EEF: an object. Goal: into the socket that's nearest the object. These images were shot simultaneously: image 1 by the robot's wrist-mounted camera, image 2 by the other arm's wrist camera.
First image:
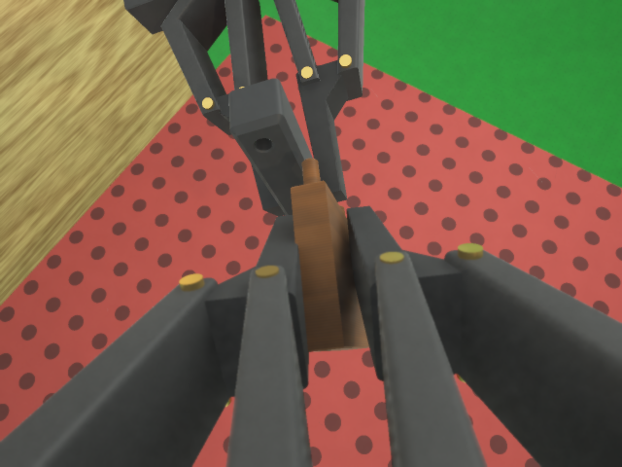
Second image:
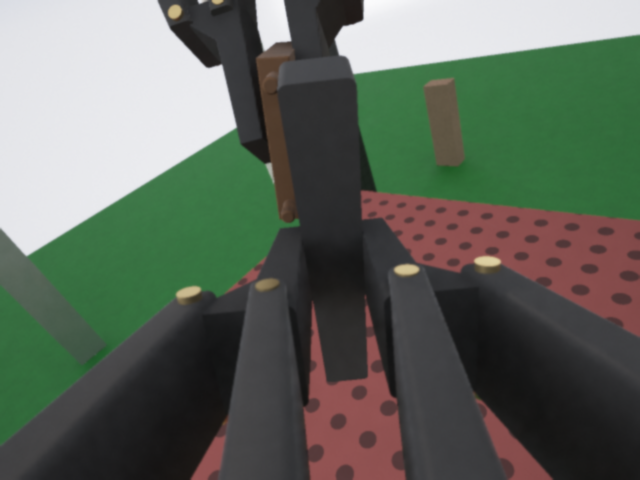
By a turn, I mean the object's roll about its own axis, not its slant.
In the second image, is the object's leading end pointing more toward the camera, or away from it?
Toward

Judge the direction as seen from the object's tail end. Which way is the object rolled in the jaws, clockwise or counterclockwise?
Counterclockwise

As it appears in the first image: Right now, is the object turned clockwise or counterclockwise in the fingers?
Counterclockwise

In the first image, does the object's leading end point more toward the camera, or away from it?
Away

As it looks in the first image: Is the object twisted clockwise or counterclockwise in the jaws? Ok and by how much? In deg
11.4° counterclockwise

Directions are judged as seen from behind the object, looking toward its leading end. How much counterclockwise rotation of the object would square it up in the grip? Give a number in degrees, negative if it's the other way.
-11.4
